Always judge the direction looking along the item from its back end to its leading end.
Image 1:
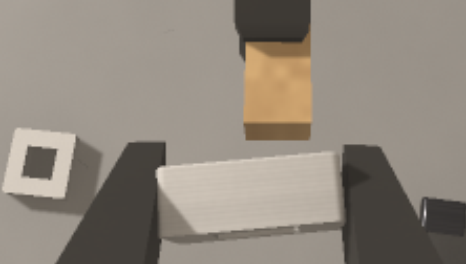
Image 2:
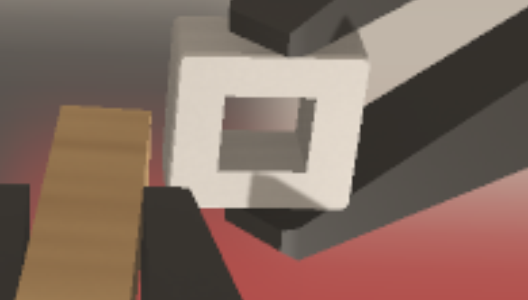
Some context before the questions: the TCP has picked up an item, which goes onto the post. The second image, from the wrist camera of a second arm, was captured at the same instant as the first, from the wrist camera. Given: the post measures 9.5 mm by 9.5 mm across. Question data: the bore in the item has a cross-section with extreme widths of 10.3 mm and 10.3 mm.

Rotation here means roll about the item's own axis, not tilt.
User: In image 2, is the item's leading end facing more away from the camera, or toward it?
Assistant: Toward

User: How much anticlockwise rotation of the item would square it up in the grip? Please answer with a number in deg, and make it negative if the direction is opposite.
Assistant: -3
